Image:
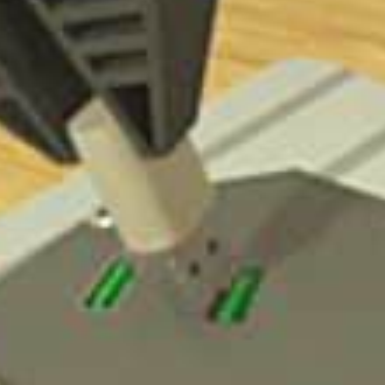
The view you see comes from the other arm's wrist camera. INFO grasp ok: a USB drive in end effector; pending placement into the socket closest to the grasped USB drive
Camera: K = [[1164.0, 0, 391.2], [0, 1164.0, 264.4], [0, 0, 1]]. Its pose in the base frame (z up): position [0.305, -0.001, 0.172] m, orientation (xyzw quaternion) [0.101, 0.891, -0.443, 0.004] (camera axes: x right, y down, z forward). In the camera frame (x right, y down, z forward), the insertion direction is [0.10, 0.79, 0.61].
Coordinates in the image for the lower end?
[206, 289]
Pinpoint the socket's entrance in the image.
[240, 293]
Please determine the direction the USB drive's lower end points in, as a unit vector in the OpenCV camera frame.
[0.29, 0.78, 0.55]
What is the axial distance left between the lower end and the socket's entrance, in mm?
2.2
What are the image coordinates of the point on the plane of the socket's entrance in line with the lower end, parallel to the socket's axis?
[209, 301]
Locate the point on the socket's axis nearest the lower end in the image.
[237, 281]
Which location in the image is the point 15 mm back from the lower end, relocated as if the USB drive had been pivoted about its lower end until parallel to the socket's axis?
[184, 203]
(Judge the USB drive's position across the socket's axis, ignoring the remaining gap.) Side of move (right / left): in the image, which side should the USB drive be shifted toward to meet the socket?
Right
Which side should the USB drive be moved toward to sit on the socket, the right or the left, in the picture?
right
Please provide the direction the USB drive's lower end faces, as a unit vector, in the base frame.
[-0.19, 0.08, -0.98]
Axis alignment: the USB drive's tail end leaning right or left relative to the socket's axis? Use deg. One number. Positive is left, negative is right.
+10
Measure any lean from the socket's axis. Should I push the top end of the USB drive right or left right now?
Right
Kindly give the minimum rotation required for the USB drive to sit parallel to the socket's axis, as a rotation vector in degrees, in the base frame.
[-5, -11, 0]
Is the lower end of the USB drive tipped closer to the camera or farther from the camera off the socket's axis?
Closer
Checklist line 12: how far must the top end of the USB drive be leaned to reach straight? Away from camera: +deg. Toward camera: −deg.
-6°
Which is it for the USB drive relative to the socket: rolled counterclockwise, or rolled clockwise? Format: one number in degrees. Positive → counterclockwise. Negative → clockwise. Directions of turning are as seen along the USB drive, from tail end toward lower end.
-6
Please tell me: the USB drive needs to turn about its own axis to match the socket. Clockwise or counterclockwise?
Counterclockwise
